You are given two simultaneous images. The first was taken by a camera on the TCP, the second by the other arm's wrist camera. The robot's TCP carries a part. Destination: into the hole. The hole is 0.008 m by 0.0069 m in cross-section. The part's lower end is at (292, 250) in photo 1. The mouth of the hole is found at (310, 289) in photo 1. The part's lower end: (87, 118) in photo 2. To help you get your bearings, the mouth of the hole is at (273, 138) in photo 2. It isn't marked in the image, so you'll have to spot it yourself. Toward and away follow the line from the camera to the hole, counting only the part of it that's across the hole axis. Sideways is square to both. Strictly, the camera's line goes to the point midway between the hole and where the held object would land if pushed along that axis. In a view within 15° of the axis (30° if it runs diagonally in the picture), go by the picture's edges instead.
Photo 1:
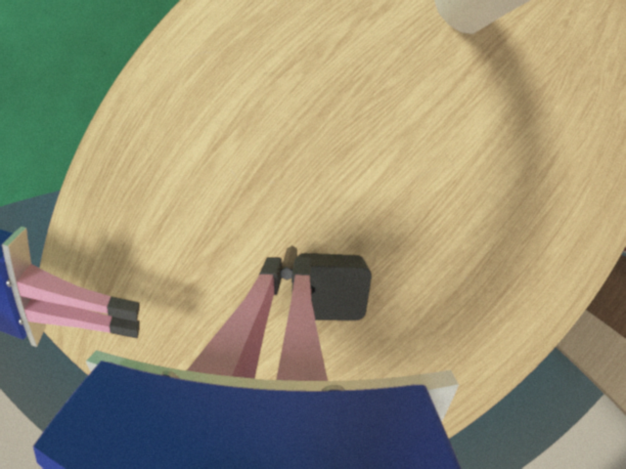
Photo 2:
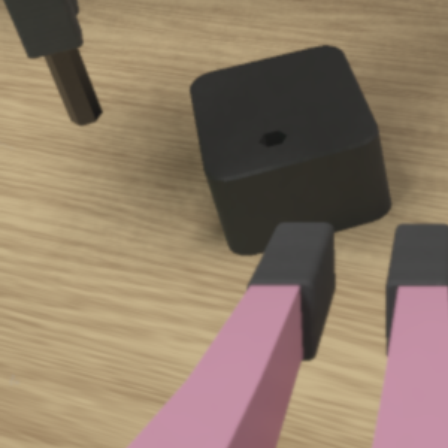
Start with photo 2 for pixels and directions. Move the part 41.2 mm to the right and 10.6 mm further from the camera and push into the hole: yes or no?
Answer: No. Twist the part 3° clockwise, as seen from its tail end. Then make that move, and guide it straight in.
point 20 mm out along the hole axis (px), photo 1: (311, 303)
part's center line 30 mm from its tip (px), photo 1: (287, 270)
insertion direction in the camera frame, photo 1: [-0.05, -0.28, 0.96]
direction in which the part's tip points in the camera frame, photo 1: [-0.02, -0.28, 0.96]
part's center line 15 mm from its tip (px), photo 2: (66, 64)
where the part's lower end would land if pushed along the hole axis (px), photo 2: (123, 208)
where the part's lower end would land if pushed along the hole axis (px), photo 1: (294, 237)
